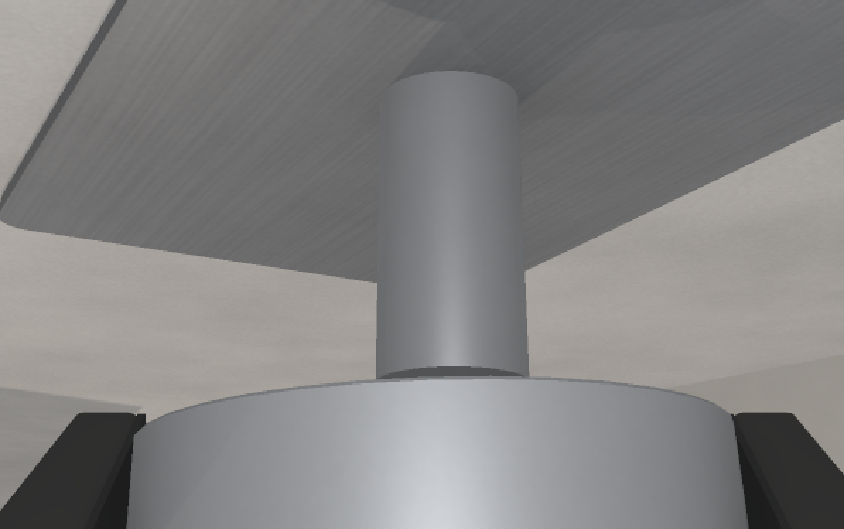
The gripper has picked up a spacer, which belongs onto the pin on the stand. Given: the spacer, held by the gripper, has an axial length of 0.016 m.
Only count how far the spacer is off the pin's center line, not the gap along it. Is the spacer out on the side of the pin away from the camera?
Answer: No

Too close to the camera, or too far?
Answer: Too close.

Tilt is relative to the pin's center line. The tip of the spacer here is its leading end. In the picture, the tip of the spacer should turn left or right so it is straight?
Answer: right

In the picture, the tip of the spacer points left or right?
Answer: left

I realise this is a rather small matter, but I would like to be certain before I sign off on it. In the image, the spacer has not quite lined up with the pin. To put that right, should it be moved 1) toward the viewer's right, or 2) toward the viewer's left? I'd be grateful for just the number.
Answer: 1
